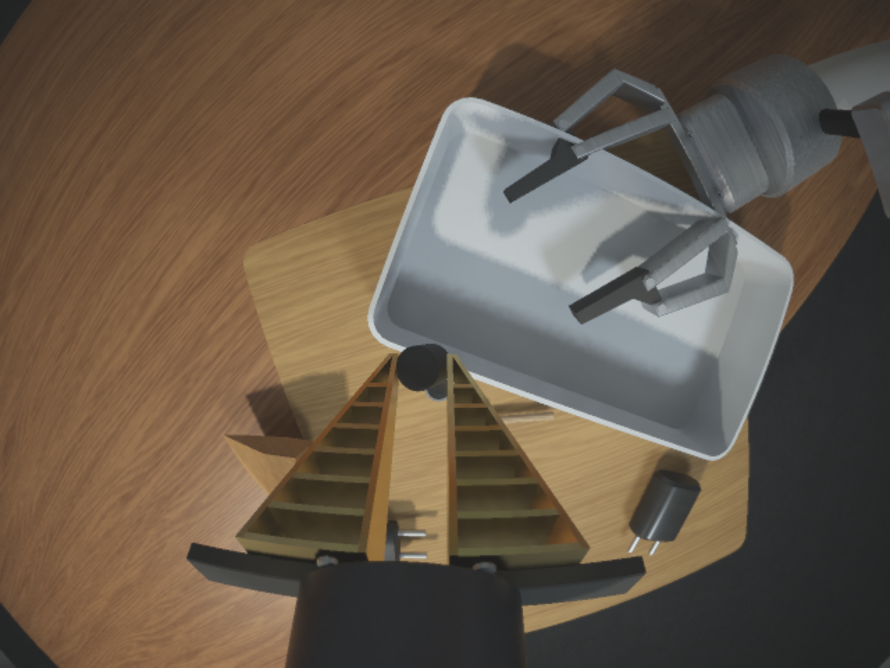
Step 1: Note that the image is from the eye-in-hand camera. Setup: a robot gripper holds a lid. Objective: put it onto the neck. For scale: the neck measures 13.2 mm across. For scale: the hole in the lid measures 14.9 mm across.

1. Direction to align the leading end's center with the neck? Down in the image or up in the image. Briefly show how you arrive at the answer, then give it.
Leading end at [431, 364], neck at [438, 388]
Gap along the axis ≈ 13.1 mm
Pushed straight on, it lands at [432, 358]
Its miss has a component of 30.1 px up in the image
Scale that way ≈ 2.13 px/mm
Offset = 30.1 / 2.13 = 14.1 mm
So: Down

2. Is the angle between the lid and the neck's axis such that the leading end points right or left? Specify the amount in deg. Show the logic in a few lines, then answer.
Leading end at [431, 364]
10 mm back along its center line: [423, 366]
If it were straight, that would be at [430, 370]
The difference has a component of 7.3 px left
At about 2.5 px/mm, that's 7.3 / 2.5 = 2.9 mm
Its rear end leans asin(2.9 / 10) = 17° that way, so its leading end points right
So: Right, 17°

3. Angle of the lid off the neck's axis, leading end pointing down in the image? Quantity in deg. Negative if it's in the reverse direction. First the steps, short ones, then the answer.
Leading end at [431, 364]
10 mm back along its center line: [423, 366]
If it were straight, that would be at [430, 370]
The difference has a component of 2.9 px up in the image
At about 2.44 px/mm, that's 2.9 / 2.44 = 1.2 mm
Its rear end leans asin(1.2 / 10) = 7° that way, so its leading end points down in the image
So: 7

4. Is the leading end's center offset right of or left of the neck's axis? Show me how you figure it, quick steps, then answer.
Leading end at [431, 364], neck at [438, 388]
Gap along the axis ≈ 13.1 mm
Pushed straight on, it lands at [432, 358]
Its miss has a component of 6.0 px left
Scale that way ≈ 2.2 px/mm
Offset = 6.0 / 2.2 = 2.7 mm
So: Left
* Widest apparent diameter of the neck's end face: 29 px
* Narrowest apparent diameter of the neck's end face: 27 px
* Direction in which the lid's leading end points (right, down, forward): [0.32, -0.01, 0.95]
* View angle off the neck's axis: 16°
